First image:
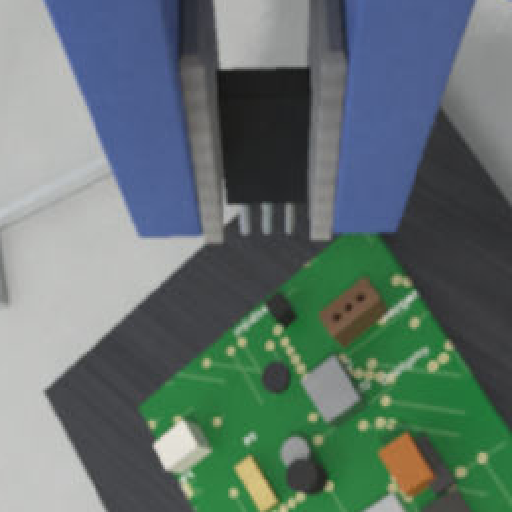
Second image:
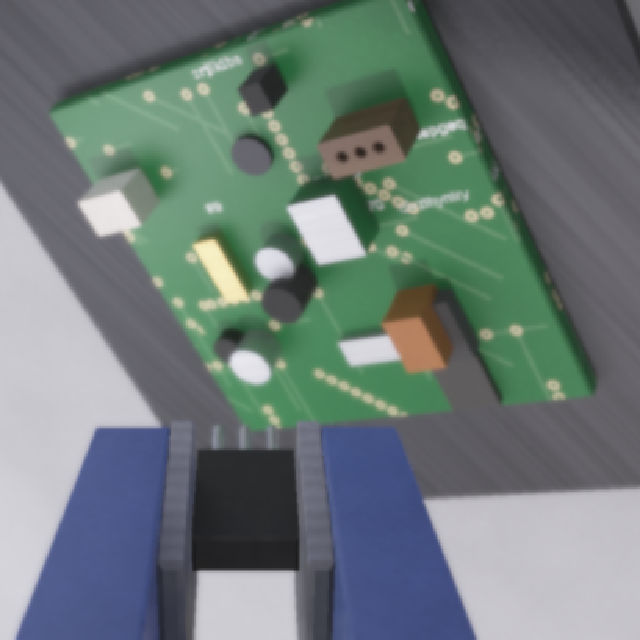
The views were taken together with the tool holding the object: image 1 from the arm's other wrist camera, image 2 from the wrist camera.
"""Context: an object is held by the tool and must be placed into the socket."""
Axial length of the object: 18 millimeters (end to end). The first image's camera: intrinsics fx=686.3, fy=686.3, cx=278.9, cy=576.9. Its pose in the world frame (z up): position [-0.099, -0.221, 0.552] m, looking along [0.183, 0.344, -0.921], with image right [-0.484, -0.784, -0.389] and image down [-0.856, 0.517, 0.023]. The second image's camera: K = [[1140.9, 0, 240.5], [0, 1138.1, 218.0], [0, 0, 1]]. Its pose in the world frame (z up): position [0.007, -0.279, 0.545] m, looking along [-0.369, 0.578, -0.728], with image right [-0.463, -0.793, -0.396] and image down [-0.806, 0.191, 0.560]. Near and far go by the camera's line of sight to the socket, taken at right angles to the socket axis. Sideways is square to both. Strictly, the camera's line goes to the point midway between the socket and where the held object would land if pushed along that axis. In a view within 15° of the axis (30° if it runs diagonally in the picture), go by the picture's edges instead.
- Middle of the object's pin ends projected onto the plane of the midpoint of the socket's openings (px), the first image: [364, 336]
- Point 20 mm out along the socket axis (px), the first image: [307, 260]
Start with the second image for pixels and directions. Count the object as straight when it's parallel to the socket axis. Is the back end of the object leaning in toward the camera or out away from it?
toward
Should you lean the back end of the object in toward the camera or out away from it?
away
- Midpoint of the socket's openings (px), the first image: [348, 306]
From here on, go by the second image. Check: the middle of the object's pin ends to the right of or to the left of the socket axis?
Right
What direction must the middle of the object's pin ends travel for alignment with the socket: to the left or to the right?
Left
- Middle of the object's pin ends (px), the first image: [267, 231]
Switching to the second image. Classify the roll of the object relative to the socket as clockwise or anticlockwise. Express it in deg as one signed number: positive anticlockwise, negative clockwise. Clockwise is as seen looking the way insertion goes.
-27
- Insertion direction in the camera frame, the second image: [0.40, -0.56, 0.73]
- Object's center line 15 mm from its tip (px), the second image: [245, 529]
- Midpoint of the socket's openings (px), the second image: [360, 152]
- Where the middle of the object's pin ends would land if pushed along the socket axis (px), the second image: [378, 195]
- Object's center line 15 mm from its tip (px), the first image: [264, 114]
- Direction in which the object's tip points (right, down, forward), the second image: [0.00, -0.38, 0.92]
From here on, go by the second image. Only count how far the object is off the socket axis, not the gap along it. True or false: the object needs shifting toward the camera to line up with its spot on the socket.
True
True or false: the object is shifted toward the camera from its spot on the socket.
False
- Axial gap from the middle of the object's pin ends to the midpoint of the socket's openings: 40.8 mm
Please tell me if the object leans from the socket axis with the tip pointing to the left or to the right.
Left
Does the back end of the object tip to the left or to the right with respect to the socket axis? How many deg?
Right, 15°
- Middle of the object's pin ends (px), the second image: [245, 429]
